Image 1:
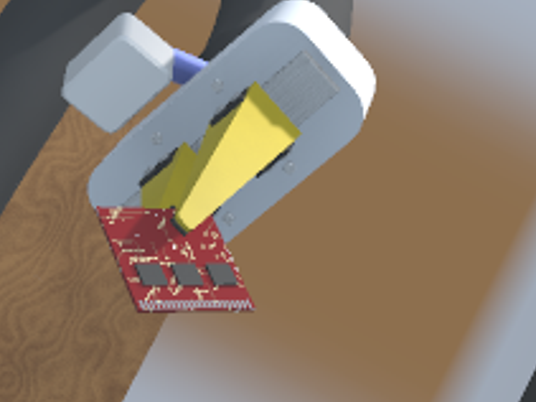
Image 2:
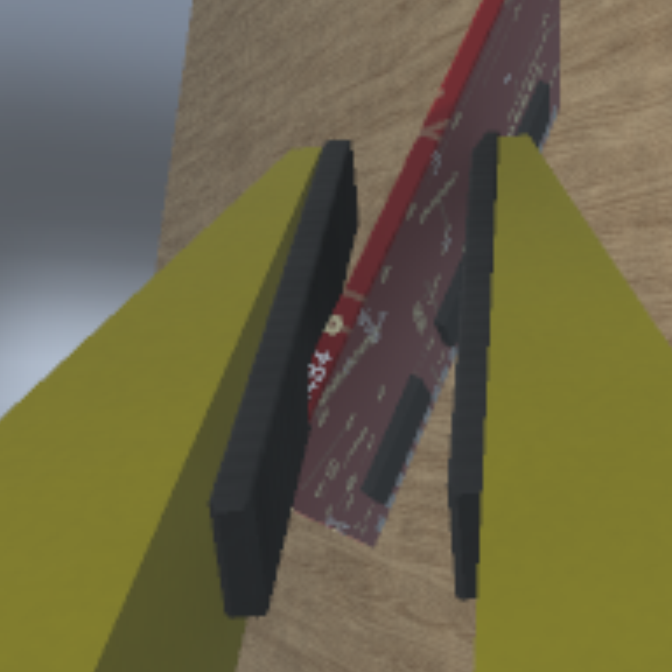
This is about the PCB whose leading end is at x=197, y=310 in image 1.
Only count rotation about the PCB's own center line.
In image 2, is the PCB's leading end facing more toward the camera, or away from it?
Away
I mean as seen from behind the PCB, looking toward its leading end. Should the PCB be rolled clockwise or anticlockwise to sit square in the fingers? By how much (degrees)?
25° anticlockwise
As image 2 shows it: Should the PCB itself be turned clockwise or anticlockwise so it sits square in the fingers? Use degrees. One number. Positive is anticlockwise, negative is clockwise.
25
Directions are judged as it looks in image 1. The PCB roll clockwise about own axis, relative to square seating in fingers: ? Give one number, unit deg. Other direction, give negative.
-25
